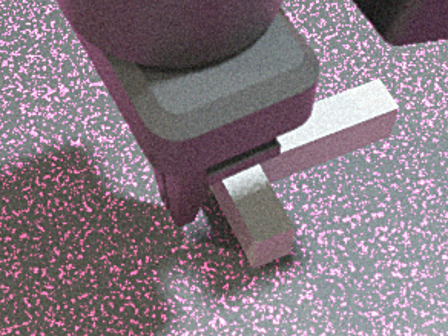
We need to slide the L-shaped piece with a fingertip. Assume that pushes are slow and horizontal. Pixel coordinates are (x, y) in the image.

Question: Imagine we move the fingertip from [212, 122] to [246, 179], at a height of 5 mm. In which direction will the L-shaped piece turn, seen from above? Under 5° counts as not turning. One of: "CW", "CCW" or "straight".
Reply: CCW
